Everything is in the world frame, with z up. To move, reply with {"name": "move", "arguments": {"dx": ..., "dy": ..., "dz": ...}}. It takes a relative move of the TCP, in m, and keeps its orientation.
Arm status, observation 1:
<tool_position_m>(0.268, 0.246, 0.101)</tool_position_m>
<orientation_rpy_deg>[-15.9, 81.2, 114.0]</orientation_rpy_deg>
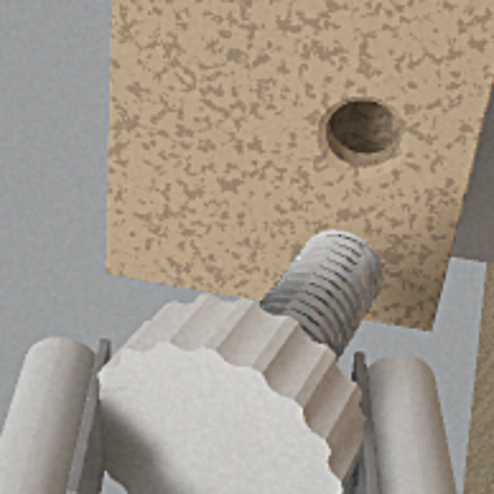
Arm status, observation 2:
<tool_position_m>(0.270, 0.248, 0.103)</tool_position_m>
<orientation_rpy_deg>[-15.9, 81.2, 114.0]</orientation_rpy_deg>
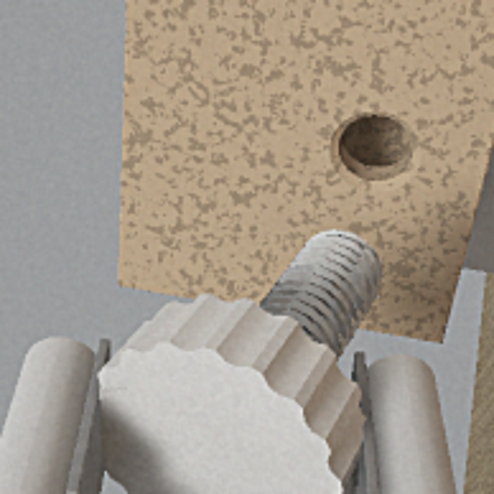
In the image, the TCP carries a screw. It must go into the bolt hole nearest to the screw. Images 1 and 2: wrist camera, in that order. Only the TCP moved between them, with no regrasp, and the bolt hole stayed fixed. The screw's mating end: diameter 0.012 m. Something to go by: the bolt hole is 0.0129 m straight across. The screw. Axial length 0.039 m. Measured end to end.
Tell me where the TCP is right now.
(0.270, 0.248, 0.103)
